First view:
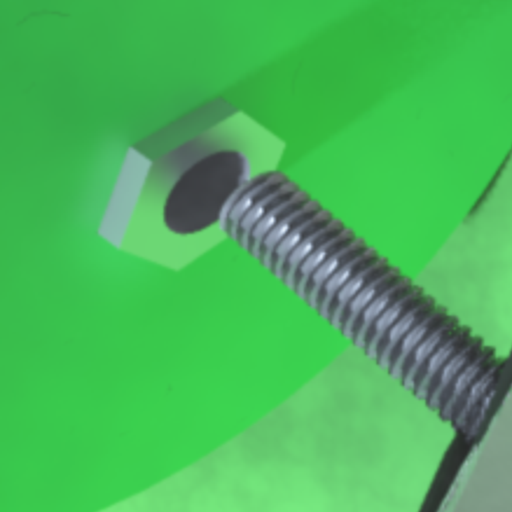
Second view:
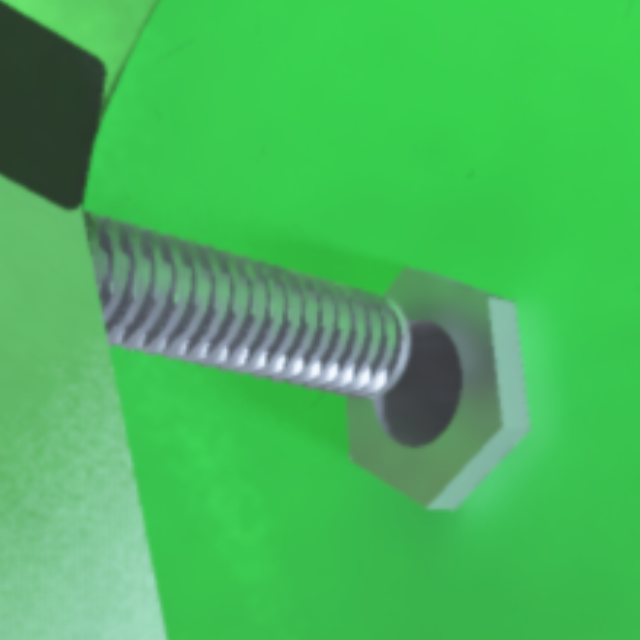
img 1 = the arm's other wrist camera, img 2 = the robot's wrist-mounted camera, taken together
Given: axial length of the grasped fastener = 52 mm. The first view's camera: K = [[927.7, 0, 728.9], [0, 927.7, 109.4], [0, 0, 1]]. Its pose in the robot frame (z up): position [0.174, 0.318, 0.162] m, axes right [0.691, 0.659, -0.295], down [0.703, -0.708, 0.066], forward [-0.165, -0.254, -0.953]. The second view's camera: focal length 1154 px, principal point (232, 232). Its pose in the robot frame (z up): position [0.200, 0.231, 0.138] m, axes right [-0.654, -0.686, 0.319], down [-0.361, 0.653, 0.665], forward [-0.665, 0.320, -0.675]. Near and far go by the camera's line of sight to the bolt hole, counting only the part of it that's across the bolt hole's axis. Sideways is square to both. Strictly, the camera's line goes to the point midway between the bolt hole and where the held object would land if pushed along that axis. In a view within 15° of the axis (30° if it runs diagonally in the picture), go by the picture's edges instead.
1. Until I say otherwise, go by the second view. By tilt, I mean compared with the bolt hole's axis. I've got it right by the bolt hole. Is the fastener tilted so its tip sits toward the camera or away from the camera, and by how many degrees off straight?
Tip away from the camera, 4°

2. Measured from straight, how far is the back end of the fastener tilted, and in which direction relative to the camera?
4°, toward the camera

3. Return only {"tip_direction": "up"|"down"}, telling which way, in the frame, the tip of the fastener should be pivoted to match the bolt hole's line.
{"tip_direction": "up"}

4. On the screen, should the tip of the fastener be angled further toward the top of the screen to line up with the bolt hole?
Yes

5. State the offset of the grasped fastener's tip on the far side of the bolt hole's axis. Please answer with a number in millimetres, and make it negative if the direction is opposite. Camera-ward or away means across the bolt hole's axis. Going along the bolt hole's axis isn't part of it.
2.3

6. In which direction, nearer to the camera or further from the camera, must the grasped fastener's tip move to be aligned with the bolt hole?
Nearer
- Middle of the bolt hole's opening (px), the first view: (208, 192)
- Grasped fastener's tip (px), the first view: (252, 200)
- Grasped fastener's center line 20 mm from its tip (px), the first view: (397, 323)
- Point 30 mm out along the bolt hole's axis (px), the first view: (448, 362)
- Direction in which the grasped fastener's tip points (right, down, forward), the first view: [-0.80, -0.56, 0.21]
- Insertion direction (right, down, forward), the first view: [-0.84, -0.49, 0.23]
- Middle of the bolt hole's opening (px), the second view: (415, 383)
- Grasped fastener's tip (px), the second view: (373, 347)
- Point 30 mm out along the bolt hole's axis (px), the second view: (48, 332)
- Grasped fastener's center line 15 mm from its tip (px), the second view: (217, 308)
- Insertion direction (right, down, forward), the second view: [0.81, 0.17, 0.55]
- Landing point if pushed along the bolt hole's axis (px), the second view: (397, 351)
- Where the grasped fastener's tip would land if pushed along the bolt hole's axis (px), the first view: (234, 187)

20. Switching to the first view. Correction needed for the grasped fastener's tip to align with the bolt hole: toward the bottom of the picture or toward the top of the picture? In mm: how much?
1.7 mm down

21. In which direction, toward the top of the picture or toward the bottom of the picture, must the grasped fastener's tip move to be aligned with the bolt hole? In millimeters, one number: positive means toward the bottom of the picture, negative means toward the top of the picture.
1.7

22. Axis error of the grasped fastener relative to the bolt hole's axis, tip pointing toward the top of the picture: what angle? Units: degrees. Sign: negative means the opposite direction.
4

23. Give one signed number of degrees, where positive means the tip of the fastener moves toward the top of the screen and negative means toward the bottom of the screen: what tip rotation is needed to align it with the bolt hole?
-4
